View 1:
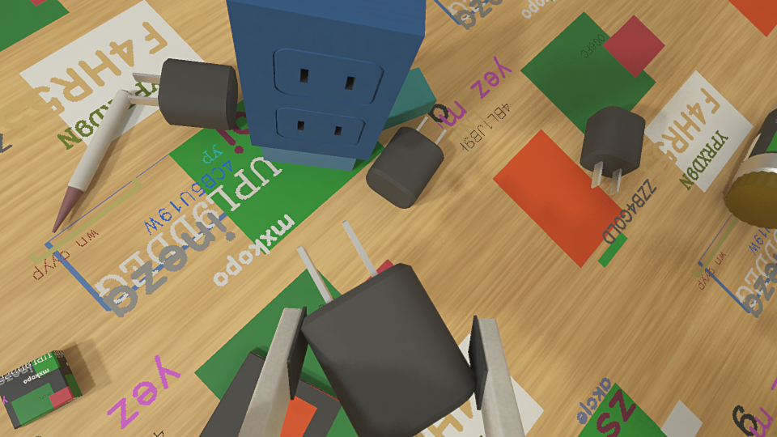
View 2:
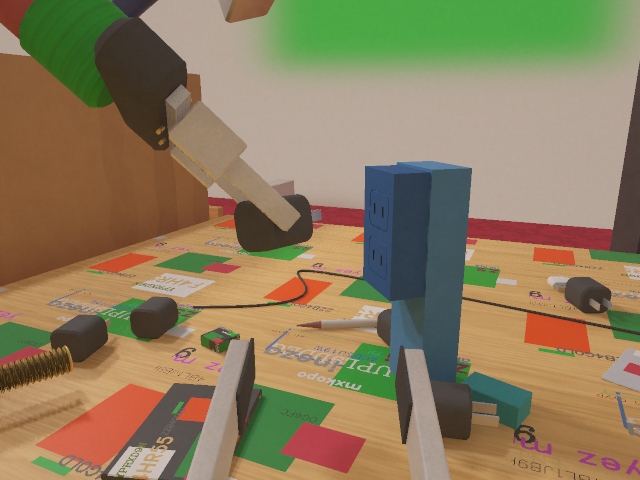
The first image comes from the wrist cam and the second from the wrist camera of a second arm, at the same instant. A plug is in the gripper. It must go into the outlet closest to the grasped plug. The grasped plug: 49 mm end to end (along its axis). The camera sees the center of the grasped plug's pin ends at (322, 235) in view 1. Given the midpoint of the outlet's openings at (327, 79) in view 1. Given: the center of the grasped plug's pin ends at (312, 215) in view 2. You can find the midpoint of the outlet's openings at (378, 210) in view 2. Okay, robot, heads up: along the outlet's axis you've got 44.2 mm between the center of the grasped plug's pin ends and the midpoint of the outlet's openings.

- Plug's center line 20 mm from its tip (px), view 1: (361, 304)
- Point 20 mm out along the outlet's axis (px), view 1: (320, 146)
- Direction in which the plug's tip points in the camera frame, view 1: [-0.50, -0.85, 0.15]
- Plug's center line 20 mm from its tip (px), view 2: (290, 219)
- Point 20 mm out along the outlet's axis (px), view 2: (349, 212)
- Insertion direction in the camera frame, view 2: [0.95, -0.08, 0.29]
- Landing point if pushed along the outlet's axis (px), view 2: (380, 210)
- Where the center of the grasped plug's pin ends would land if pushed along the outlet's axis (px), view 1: (336, 80)
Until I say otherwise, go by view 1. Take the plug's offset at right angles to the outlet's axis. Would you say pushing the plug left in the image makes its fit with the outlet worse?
No
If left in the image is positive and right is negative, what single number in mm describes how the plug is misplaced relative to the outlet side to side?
-3 mm
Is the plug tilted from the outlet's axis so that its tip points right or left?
Left
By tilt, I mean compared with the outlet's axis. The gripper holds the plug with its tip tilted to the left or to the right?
The tip is tilted to the left.
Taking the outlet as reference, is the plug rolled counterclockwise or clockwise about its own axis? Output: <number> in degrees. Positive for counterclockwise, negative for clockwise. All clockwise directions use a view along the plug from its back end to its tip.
+12
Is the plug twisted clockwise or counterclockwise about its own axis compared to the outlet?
Counterclockwise
